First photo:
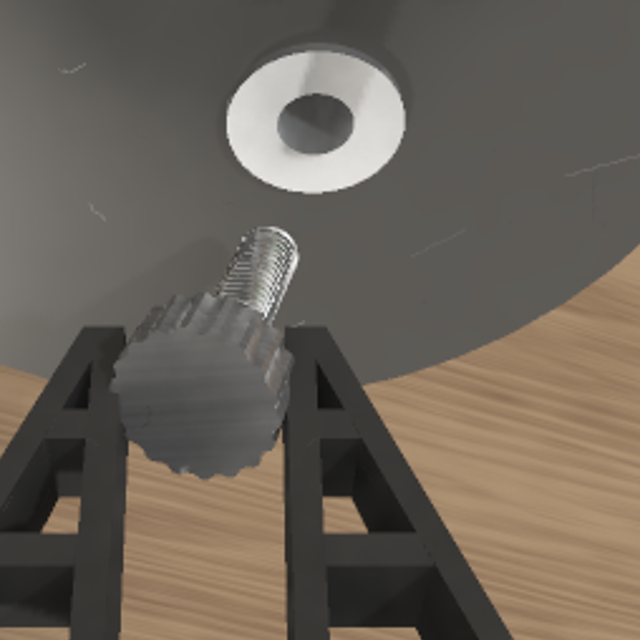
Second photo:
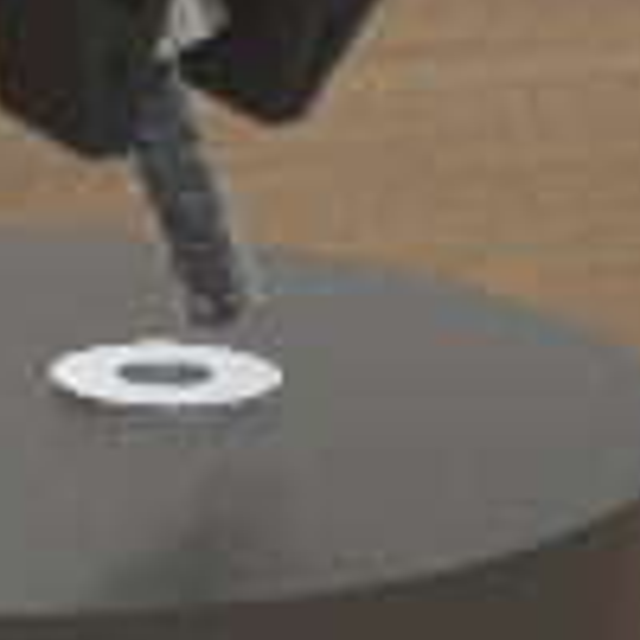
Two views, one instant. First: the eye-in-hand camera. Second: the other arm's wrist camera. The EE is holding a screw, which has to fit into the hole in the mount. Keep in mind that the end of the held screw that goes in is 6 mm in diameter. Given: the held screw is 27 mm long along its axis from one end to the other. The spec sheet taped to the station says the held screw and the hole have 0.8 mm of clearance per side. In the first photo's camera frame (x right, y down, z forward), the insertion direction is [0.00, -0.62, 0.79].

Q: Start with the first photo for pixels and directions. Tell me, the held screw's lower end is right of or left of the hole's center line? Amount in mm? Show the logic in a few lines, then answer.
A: Leading end at (270, 252), hole at (315, 124)
Gap along the axis ≈ 7.0 mm
Pushed straight in, it lands at (268, 204)
Its miss has a component of 51.1 px left
Scale that way ≈ 10.07 px/mm
Offset = 51.1 / 10.07 = 5.1 mm
=> left, 5.1 mm

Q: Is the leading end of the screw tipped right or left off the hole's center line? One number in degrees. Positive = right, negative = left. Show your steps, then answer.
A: Leading end at (270, 252)
20 mm back along its center line: (215, 361)
If it were straight, that would be at (275, 411)
The difference has a component of 55.8 px left
At about 11.7 px/mm, that's 55.8 / 11.7 = 4.8 mm
Its back end leans asin(4.8 / 20) = 14° that way, so its leading end points right
=> 14

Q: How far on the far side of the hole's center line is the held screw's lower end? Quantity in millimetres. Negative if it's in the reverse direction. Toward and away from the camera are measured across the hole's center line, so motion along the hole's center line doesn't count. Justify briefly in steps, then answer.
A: The first photo: leading end at (270, 252), hole at (315, 124)
The second photo: leading end at (225, 319), hole at (165, 373)
Let g be the gap along the axis, d the offset away from the first photo's camera, and s the offset to the right in the first photo
s ≈ -5.1 mm
In the first photo it looks 12.0 mm out along the axis: 0.61 g + 0.79 d + 0.02 s = 12.0
In the second photo it looks 4.0 mm out along the axis: 0.96 g - 0.18 d + 0.2 s = 4.0
Solving: g = 7.1 mm, d = 9.9 mm
=> 9.9

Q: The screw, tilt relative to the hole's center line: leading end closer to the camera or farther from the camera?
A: farther

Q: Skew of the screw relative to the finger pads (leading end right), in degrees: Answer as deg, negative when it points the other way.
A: 15

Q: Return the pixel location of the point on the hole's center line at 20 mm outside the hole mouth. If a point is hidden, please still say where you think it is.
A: (326, 267)

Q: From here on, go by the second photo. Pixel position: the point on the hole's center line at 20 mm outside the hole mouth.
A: (175, 114)

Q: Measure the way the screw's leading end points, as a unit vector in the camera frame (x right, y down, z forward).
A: [0.37, 0.89, 0.28]

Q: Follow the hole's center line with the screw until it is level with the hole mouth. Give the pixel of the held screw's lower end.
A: (221, 412)
